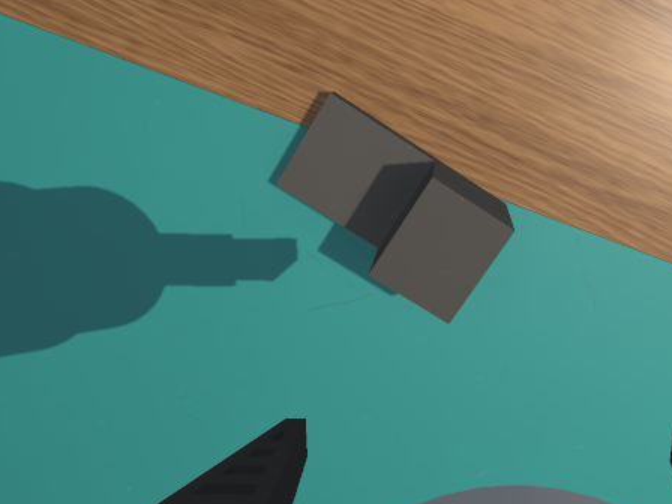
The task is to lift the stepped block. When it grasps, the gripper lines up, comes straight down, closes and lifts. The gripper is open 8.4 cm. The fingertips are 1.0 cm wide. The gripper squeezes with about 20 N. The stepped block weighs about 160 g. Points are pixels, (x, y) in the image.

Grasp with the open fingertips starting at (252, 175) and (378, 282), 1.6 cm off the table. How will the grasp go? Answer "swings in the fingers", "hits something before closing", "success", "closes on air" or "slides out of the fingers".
closes on air
